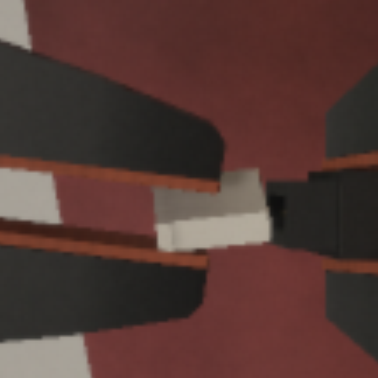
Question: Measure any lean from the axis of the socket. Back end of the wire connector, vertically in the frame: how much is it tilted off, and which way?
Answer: 7°, down
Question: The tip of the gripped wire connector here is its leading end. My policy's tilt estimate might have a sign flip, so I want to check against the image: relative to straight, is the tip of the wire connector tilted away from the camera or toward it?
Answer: The tip is tilted toward the camera.
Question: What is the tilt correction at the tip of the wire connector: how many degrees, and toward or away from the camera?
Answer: 5° away from the camera
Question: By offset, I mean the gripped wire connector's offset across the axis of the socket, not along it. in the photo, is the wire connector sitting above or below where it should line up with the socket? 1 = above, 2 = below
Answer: 1
